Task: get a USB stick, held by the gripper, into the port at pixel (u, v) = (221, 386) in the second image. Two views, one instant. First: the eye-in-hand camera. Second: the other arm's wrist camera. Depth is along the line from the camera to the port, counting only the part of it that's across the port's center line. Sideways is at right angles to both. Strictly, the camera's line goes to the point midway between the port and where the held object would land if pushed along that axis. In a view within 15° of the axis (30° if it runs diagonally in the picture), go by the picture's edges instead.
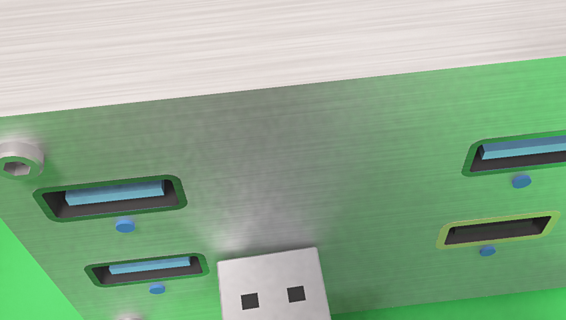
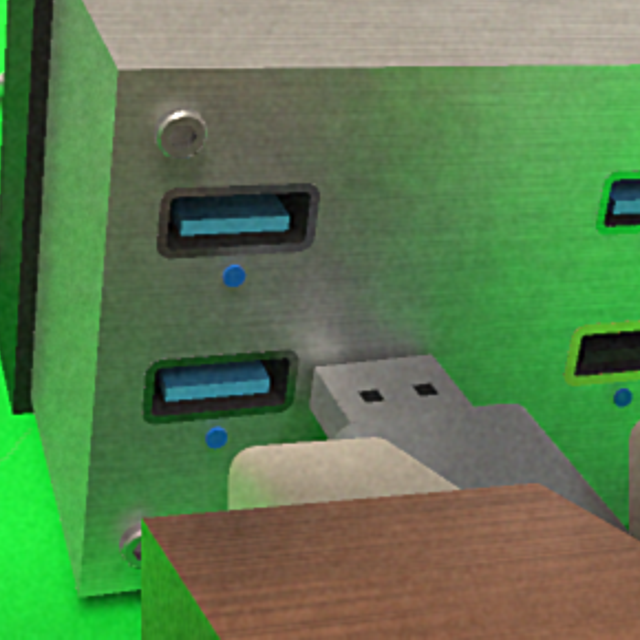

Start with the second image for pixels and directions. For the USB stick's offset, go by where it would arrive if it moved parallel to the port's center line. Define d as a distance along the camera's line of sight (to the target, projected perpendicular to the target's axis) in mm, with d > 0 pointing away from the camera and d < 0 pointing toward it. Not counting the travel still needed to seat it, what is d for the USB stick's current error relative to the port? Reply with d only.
7.5

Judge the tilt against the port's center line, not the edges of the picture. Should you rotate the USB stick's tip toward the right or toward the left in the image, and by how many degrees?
Toward the right, 2°

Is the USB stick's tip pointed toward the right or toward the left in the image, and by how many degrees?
Toward the left, 2°

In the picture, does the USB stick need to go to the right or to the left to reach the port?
It needs to go to the left.

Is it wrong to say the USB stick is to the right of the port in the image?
No

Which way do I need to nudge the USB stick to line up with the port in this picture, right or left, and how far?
Left, 12.2 mm
